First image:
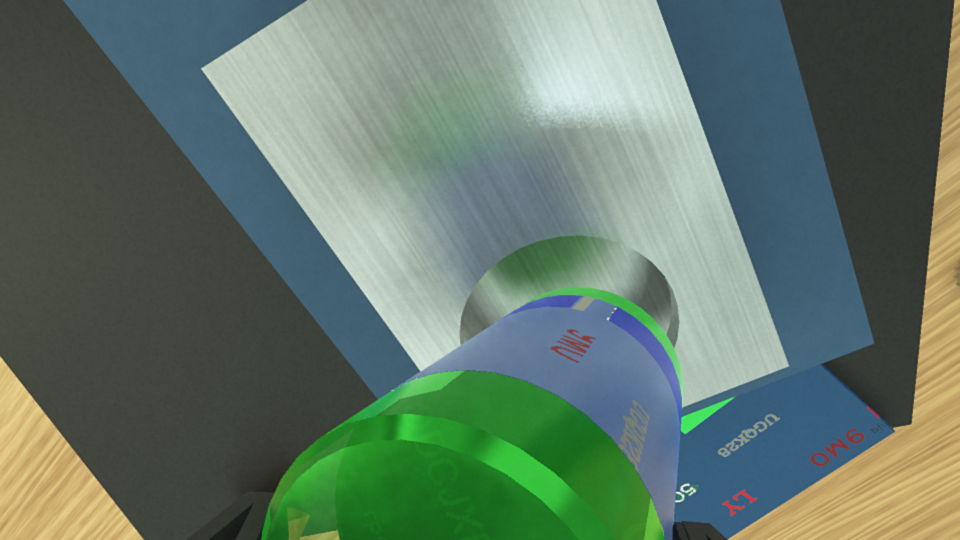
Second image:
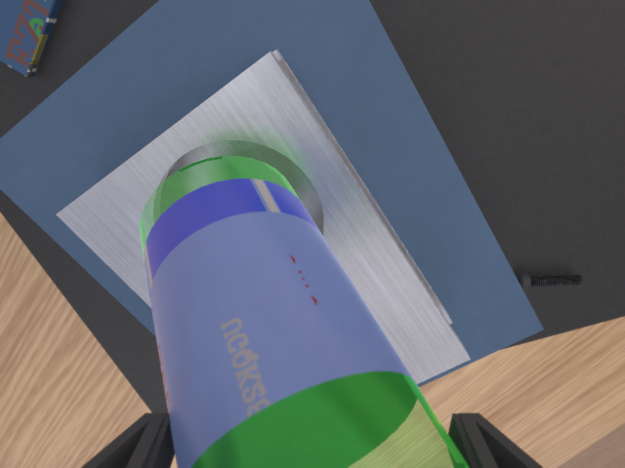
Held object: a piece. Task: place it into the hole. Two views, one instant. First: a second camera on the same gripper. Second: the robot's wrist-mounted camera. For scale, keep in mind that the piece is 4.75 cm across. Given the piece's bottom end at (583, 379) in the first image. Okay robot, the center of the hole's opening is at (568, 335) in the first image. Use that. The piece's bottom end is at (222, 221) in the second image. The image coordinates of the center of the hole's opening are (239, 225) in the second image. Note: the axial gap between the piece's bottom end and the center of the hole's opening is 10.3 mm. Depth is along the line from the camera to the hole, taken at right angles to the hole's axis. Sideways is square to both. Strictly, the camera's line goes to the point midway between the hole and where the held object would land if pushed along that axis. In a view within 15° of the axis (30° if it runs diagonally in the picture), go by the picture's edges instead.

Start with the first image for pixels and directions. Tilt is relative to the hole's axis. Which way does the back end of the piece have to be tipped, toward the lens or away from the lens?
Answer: Away from the lens

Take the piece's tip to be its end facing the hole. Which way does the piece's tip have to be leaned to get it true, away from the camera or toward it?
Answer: Toward
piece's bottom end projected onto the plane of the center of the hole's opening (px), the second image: (228, 208)

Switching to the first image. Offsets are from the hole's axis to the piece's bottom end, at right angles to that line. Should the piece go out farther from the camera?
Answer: No

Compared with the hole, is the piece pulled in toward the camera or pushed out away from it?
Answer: Pushed out
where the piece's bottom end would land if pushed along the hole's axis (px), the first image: (577, 355)
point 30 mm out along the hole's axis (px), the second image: (222, 270)
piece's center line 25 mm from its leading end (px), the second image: (244, 277)
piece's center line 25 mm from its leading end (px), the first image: (560, 415)

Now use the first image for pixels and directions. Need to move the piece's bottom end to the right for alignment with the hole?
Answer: no

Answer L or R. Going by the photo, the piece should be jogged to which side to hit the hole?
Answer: L

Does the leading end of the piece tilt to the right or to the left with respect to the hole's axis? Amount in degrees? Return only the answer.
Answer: 15 degrees right

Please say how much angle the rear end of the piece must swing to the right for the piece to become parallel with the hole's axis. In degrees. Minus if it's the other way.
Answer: 15
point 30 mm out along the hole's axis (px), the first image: (587, 413)
